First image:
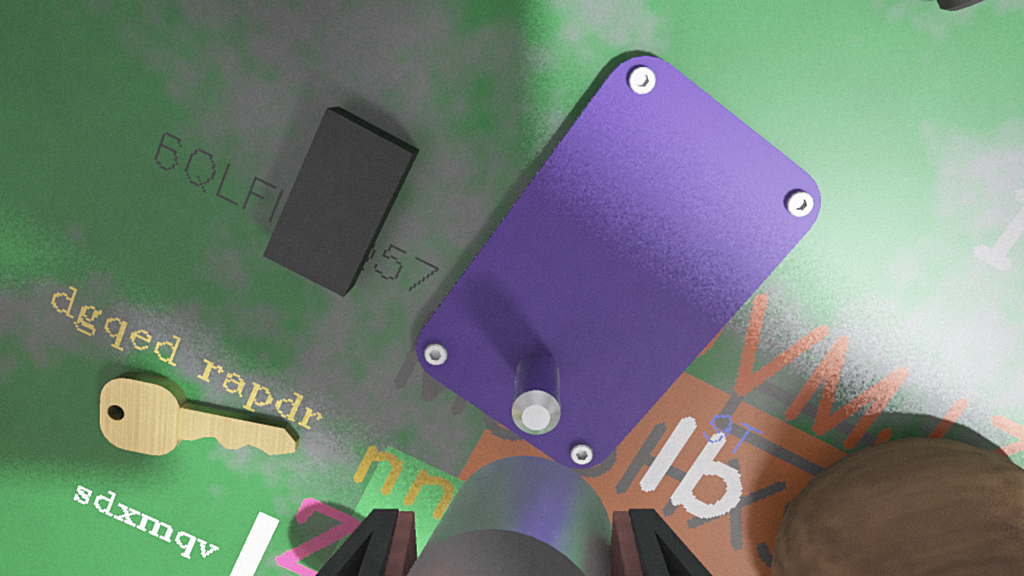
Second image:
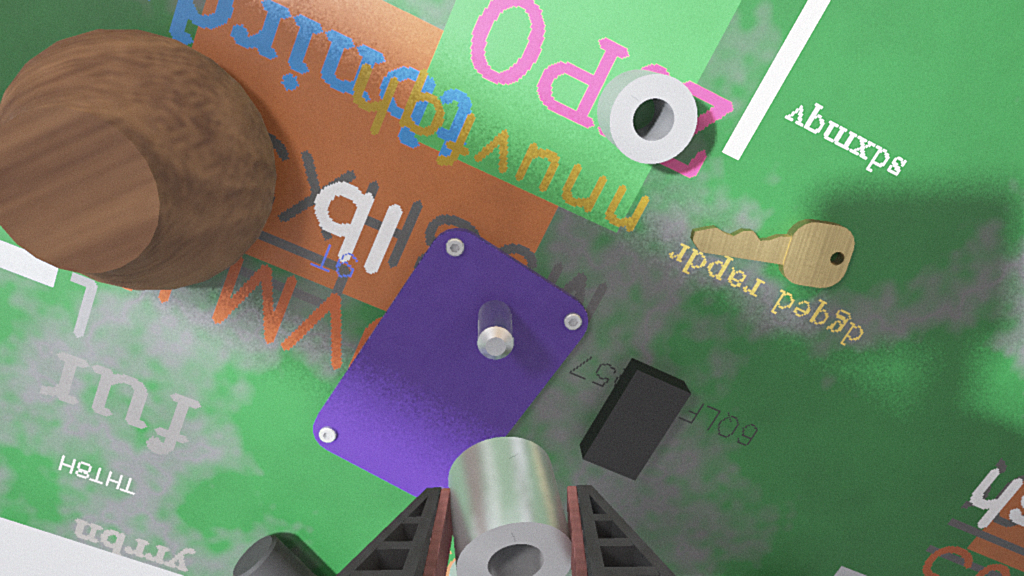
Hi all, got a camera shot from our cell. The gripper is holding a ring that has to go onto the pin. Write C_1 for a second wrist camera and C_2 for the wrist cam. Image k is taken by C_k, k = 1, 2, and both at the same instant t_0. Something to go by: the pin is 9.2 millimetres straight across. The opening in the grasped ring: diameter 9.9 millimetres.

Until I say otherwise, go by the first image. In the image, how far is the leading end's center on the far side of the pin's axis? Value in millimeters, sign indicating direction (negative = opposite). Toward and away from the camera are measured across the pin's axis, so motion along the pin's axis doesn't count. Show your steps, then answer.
The first image: leading end at [528, 535], pin at [535, 417]
The second image: leading end at [500, 474], pin at [495, 346]
Let g be the gap along the axis, d the offset away from the first image's camera, and s the offset to the right in the first image
s ≈ -0.3 mm
In the first image it looks 14.3 mm out along the axis: 0.46 g + 0.89 d = 14.3
In the second image it looks 25.1 mm out along the axis: 0.43 g - 0.9 d - 0.01 s = 25.1
Solving: g = 44.2 mm, d = -6.8 mm
Final answer: -6.8
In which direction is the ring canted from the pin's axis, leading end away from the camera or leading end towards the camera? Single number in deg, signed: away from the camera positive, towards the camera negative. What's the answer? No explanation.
+11
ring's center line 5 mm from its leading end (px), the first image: [522, 555]
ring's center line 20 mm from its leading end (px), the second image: [515, 561]
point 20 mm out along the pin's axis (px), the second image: [496, 384]
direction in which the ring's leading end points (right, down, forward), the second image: [-0.15, -0.51, 0.85]
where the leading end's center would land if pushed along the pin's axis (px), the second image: [497, 371]
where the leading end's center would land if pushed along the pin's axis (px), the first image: [535, 383]
